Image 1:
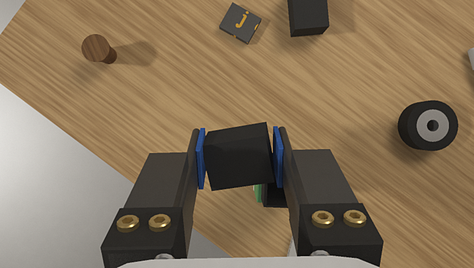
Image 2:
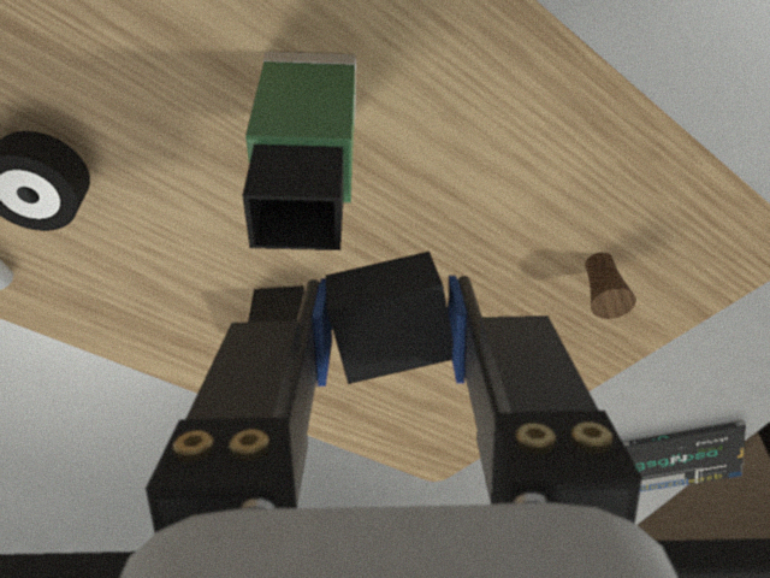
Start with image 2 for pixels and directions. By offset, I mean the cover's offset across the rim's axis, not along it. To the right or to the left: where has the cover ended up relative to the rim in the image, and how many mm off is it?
To the right, 24.7 mm
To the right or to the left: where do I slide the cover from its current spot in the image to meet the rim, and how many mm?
To the left, 24.7 mm
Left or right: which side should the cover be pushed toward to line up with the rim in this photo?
left
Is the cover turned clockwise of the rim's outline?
No.
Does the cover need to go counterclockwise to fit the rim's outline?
No
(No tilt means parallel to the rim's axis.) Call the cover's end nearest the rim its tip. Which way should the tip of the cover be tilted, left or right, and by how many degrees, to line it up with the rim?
Right, 4 degrees
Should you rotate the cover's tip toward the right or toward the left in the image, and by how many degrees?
Toward the right, 4°
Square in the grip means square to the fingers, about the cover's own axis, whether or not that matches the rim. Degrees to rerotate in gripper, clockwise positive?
+10°
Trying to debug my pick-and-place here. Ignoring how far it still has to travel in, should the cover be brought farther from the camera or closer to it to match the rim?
Closer
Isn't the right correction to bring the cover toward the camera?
Yes
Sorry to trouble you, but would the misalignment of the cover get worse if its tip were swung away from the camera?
Yes
